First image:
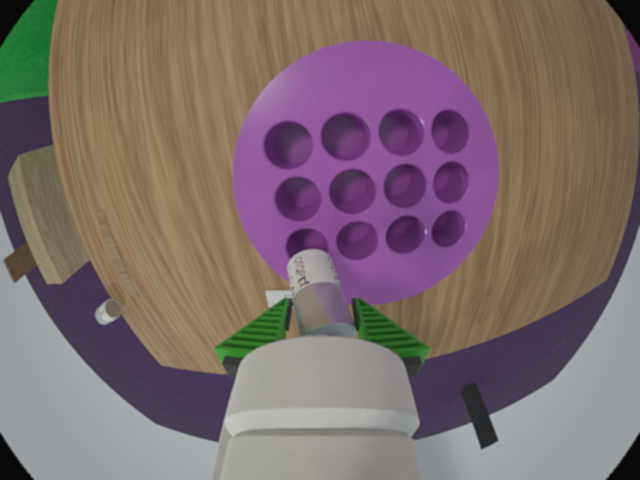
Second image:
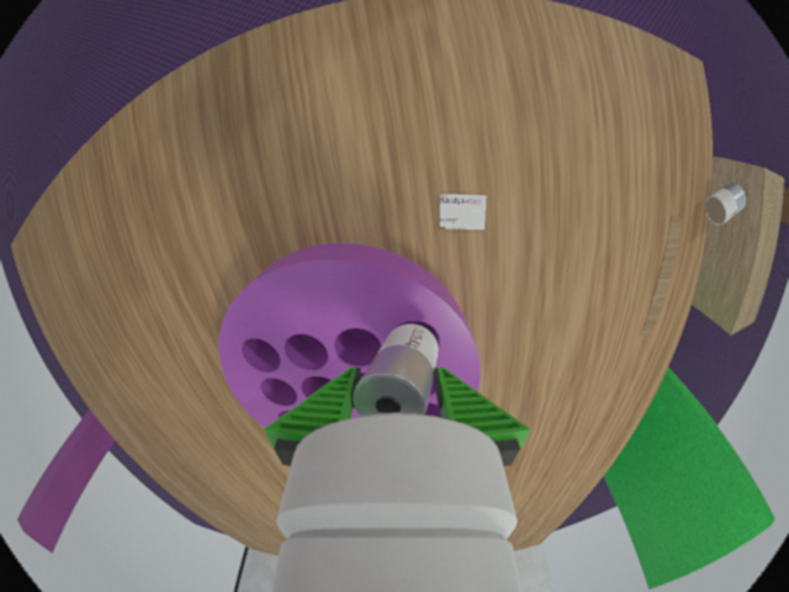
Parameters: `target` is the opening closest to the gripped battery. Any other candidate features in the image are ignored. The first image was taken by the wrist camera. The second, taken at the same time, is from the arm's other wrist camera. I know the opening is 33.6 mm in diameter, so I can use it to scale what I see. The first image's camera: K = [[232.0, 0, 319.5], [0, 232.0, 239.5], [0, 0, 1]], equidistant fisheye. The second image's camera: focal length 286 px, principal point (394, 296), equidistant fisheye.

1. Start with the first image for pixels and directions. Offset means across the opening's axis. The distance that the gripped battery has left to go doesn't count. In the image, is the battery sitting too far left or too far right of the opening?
Right
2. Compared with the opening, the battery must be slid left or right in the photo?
Left
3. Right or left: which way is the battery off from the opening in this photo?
It's off to the right.
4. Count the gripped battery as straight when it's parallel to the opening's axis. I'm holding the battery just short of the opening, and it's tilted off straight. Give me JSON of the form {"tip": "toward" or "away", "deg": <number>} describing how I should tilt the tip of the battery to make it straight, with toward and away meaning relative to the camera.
{"tip": "away", "deg": 10.2}
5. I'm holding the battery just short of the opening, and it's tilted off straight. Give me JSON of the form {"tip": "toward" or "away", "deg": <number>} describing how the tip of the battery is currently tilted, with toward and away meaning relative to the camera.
{"tip": "toward", "deg": 10.2}
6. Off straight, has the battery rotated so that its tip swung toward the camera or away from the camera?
Toward the camera
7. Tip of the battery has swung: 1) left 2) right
1
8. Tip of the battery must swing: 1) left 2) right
2
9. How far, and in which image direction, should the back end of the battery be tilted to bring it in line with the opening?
13.4° to the left
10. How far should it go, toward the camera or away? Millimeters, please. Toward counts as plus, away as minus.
+6.1 mm
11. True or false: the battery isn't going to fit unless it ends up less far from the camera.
True
